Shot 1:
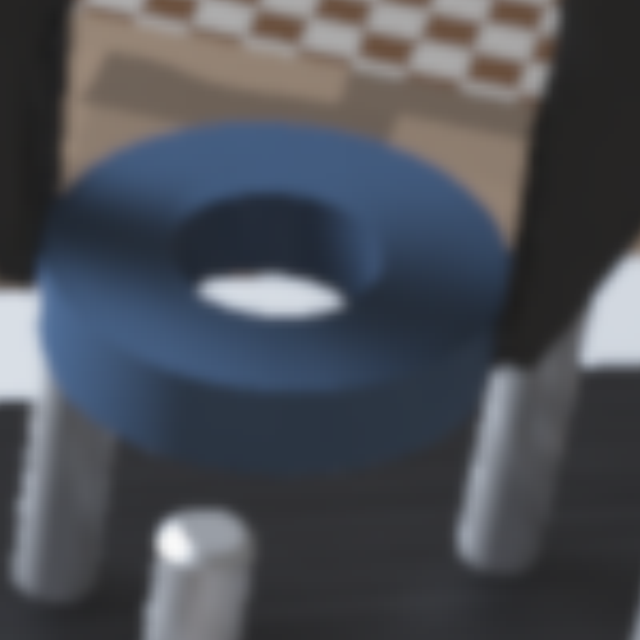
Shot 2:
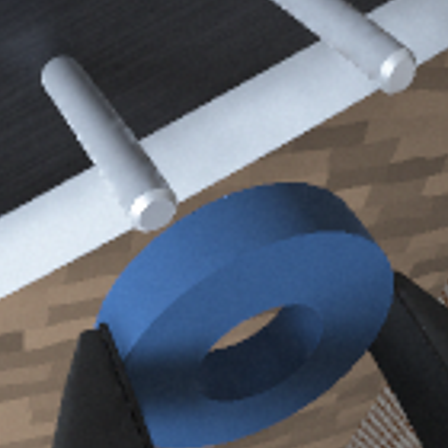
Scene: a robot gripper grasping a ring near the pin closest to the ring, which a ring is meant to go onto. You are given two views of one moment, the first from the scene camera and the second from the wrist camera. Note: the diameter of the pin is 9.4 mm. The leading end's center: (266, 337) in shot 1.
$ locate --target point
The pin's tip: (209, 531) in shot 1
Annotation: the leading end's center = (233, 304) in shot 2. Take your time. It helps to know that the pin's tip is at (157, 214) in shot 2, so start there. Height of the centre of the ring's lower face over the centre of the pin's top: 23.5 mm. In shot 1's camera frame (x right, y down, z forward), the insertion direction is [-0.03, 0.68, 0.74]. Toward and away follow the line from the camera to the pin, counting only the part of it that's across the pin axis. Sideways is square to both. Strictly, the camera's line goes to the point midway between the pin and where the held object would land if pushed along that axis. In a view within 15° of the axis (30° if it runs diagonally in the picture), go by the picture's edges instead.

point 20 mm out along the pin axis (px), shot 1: (235, 371)
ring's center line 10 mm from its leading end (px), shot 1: (276, 252)
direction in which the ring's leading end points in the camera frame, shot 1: [0.01, 0.69, 0.73]
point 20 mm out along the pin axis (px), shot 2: (208, 298)
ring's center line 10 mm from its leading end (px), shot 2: (261, 355)
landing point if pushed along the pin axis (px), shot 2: (170, 205)
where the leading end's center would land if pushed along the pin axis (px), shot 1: (235, 526)
